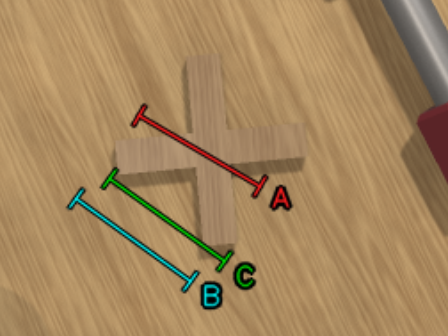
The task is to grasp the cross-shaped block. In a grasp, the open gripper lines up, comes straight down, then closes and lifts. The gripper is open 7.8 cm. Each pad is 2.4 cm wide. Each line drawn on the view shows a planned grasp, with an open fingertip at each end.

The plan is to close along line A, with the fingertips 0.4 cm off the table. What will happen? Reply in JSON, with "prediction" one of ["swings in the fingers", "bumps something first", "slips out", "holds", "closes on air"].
{"prediction": "holds"}
